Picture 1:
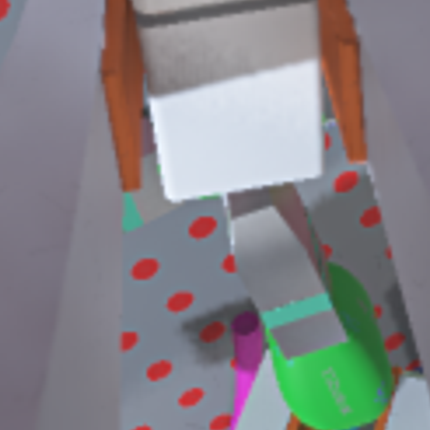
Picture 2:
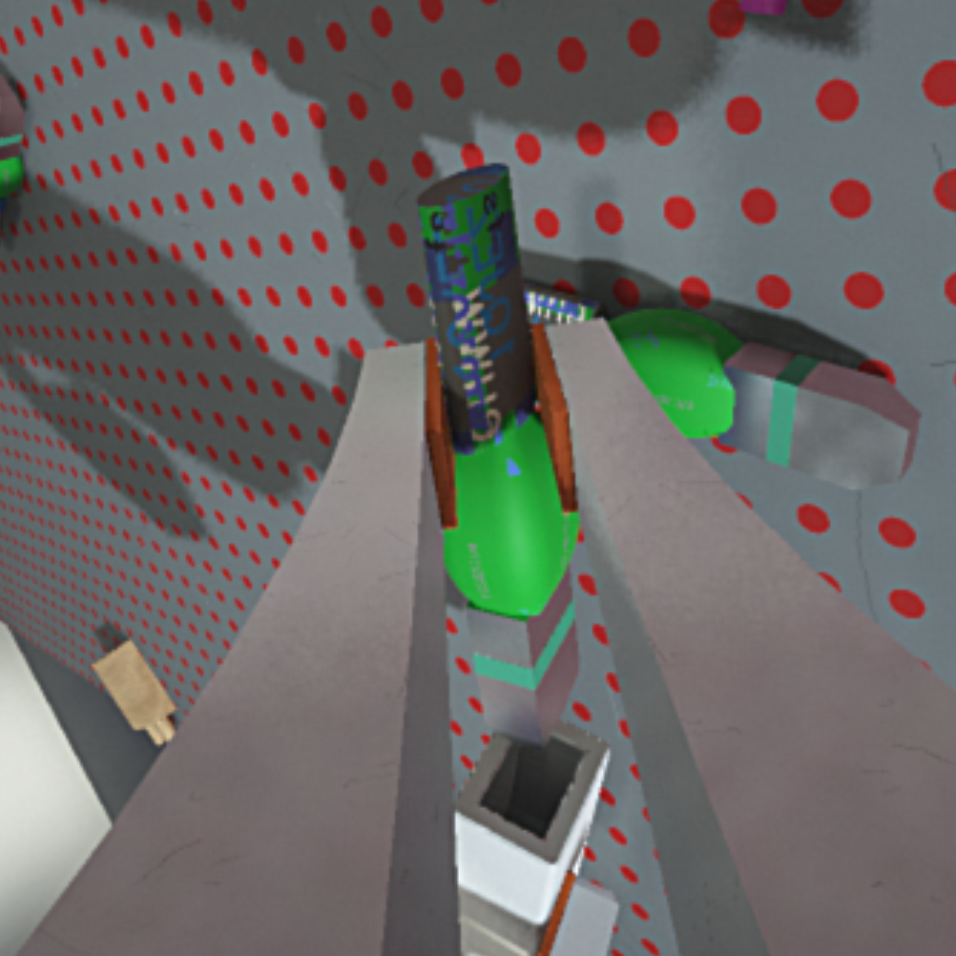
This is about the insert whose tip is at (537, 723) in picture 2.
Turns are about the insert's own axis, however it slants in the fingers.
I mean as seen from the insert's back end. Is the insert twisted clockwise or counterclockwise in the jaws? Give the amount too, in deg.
clockwise, 29.8°
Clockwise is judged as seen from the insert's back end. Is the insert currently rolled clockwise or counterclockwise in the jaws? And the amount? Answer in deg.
clockwise, 29.8°
